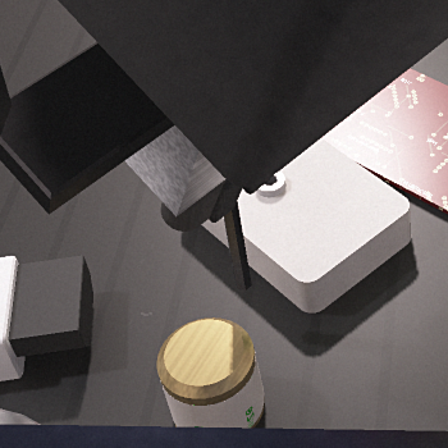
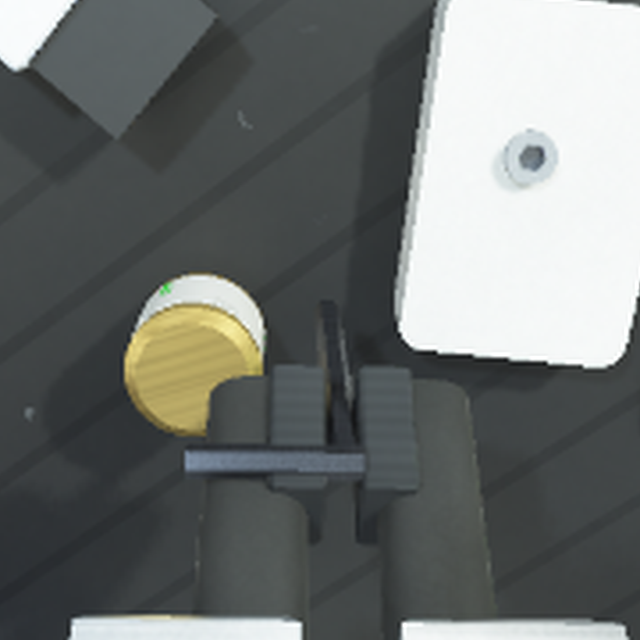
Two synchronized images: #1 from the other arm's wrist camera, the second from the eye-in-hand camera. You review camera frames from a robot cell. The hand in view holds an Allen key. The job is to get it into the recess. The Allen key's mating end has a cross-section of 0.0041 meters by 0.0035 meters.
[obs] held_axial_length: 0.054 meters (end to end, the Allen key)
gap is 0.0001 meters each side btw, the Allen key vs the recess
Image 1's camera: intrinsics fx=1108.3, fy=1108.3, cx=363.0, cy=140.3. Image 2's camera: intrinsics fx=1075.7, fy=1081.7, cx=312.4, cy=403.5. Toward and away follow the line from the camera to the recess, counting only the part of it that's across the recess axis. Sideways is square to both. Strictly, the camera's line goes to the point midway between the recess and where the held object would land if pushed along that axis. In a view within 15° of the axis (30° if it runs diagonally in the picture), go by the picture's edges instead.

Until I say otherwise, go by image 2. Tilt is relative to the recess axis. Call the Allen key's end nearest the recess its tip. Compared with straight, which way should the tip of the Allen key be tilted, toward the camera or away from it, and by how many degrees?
Away from the camera, 2°
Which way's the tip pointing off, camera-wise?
Toward the camera.
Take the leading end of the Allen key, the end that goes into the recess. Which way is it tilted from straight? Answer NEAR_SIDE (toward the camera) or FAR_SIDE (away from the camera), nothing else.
NEAR_SIDE
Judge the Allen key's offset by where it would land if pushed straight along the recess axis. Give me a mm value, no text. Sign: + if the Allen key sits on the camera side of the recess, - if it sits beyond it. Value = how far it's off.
-5
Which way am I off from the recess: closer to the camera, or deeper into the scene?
Deeper into the scene.
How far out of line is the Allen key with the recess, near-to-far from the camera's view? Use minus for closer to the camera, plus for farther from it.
+5 mm
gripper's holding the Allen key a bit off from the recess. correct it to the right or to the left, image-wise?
to the right
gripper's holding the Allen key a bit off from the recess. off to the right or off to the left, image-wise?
to the left
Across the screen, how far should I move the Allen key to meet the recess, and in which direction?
39 mm to the right
